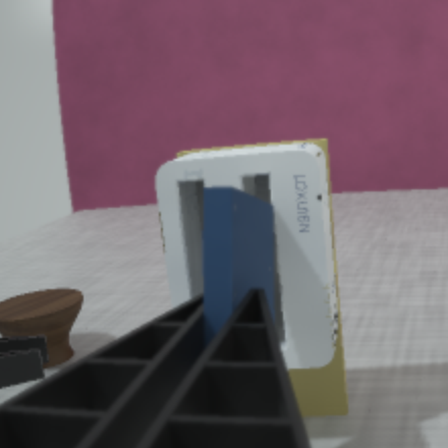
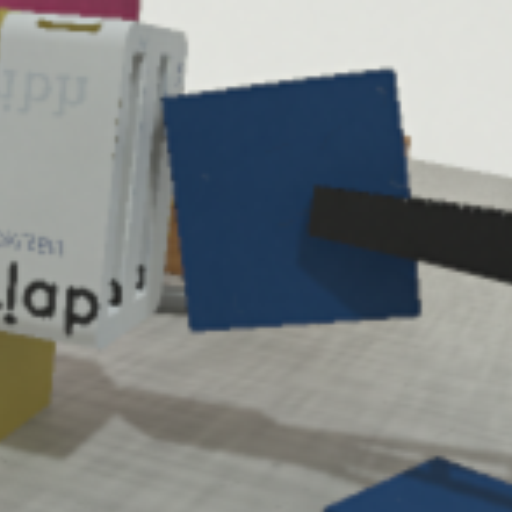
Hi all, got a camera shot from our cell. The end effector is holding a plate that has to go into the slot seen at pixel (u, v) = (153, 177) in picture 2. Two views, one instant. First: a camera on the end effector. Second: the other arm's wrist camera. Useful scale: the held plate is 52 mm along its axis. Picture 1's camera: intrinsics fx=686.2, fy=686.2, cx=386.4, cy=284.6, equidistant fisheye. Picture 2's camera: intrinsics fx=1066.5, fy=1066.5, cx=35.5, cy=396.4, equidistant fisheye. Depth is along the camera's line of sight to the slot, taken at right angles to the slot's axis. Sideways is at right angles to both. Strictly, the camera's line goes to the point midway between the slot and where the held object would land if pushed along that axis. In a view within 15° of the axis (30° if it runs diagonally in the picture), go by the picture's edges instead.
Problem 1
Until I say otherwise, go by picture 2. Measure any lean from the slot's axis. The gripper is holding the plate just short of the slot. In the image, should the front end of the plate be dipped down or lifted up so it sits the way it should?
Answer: up
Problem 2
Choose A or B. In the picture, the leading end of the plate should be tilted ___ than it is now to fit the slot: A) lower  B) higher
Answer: B
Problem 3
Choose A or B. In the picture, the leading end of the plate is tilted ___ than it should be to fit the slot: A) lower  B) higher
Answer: A
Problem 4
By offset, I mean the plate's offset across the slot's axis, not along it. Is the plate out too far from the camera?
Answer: Yes
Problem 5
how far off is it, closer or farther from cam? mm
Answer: farther, 1.1 mm
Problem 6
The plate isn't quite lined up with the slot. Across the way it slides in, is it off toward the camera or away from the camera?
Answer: away
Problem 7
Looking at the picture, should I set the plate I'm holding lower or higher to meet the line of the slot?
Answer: higher
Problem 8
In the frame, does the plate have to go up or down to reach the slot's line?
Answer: It has to go up in the frame.
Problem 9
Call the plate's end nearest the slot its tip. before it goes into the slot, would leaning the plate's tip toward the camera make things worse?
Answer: no
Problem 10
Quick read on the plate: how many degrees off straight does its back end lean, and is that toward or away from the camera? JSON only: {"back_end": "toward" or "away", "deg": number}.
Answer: {"back_end": "toward", "deg": 3.3}
